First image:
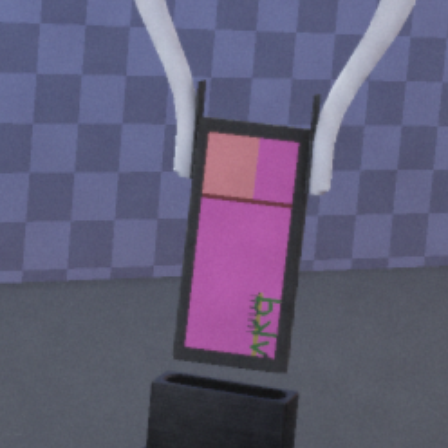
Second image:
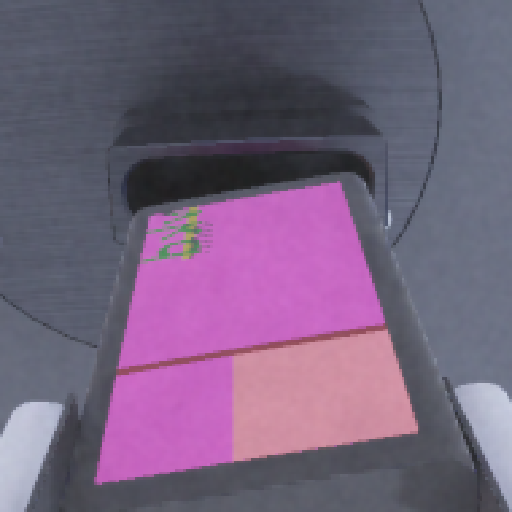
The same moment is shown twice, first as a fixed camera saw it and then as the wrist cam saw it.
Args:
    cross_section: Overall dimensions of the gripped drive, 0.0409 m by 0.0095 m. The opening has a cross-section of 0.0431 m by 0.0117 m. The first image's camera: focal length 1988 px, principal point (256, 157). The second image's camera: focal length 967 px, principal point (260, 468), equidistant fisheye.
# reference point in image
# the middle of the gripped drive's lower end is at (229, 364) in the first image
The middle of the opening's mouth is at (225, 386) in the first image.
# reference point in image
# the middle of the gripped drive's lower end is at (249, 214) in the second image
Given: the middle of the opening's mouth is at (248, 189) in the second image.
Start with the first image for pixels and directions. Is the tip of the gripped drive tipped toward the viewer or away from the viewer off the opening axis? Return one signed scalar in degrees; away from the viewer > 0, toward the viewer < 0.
-6.1
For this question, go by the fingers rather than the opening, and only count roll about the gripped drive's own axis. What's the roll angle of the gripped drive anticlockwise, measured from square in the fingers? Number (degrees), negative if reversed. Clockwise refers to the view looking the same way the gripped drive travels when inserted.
8.1
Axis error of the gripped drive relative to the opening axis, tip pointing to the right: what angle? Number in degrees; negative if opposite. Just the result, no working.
-1.5
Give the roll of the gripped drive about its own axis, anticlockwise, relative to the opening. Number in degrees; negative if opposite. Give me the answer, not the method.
8.1
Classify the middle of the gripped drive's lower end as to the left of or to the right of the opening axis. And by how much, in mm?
right, 0.8 mm
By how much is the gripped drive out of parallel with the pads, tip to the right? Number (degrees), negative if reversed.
0.2
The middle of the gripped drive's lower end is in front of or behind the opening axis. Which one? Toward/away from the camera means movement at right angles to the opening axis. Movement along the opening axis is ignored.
behind
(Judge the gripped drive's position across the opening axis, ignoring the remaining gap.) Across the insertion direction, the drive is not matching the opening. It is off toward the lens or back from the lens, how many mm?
Back from the lens, 2.8 mm.
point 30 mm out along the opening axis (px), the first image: (232, 302)
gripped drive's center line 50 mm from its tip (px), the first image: (245, 222)
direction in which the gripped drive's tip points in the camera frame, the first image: [-0.11, 0.99, 0.04]
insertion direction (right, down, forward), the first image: [-0.09, 0.99, 0.15]
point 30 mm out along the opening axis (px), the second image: (249, 231)
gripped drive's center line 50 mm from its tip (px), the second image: (256, 352)
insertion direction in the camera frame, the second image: [-0.02, -0.48, 0.88]
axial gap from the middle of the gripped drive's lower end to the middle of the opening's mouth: 7.0 mm
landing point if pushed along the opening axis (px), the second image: (249, 205)
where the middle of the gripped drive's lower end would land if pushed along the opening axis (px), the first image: (227, 384)
